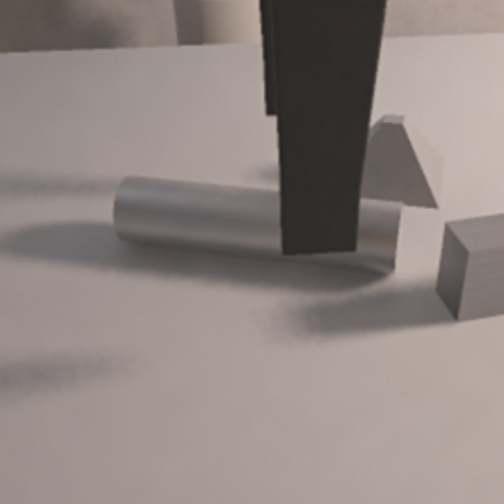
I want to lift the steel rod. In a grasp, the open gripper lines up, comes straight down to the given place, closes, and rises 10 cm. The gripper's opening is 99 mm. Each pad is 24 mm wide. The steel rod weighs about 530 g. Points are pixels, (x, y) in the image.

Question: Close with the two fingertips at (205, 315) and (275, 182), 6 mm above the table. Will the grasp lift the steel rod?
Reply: Yes.
